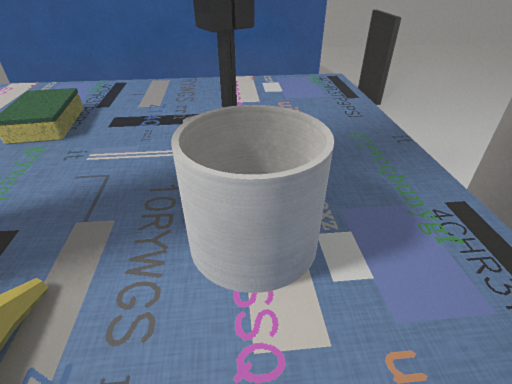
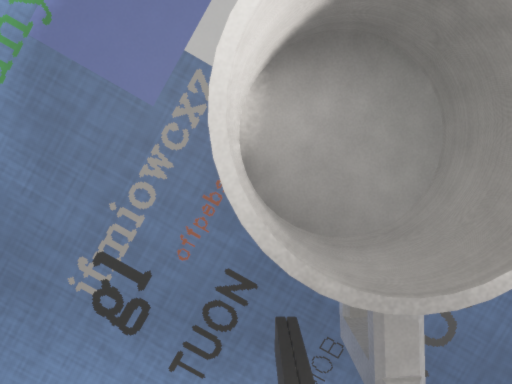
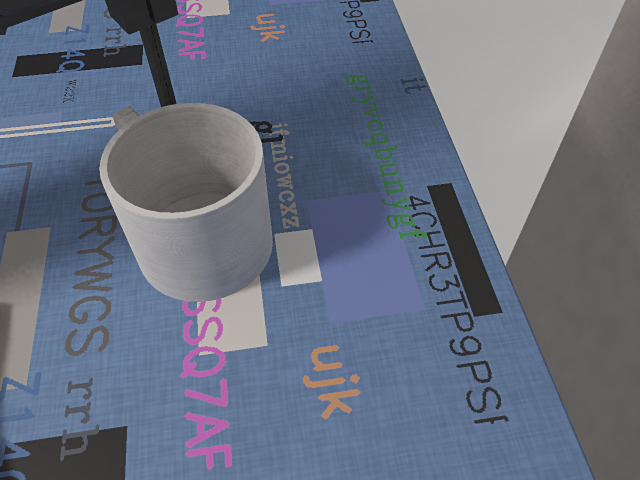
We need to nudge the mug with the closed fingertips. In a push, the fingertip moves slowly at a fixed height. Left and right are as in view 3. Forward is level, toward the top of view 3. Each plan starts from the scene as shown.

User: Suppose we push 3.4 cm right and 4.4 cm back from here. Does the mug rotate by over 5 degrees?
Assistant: Yes

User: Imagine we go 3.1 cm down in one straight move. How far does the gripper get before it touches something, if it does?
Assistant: All the way

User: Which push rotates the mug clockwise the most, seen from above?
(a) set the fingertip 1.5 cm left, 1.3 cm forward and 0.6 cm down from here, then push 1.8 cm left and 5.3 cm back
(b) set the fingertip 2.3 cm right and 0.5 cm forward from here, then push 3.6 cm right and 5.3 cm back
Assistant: (b)

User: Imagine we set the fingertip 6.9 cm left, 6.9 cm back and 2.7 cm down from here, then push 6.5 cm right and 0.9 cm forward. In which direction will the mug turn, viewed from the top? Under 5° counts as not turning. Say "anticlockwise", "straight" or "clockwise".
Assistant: straight

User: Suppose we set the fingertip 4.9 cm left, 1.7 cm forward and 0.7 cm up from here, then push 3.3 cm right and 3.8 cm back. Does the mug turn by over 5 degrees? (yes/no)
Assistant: no

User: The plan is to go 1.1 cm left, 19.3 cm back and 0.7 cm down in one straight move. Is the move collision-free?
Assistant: No

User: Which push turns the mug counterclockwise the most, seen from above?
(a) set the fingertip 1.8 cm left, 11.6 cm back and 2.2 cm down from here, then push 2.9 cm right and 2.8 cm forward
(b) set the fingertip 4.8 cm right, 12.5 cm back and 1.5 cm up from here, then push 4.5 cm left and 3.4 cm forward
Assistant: (a)

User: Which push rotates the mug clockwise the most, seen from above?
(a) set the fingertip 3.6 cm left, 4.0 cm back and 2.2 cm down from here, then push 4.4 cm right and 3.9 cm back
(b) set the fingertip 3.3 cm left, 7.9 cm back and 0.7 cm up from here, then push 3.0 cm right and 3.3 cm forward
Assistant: (b)

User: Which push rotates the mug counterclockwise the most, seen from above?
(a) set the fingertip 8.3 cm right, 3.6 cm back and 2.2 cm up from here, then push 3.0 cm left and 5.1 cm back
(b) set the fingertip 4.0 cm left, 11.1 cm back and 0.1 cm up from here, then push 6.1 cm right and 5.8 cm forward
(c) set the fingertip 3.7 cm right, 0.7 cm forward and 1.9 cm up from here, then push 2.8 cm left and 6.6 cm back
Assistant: (c)

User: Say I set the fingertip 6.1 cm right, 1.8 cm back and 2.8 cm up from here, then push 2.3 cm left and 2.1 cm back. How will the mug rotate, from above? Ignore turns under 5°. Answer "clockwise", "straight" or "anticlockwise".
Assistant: straight

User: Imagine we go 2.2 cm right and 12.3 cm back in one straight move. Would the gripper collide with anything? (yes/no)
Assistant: yes

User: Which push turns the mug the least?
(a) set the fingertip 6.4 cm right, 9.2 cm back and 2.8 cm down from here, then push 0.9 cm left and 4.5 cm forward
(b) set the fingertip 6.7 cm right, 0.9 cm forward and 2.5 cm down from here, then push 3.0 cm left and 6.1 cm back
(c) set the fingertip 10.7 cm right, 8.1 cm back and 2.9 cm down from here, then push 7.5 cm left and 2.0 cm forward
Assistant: (c)
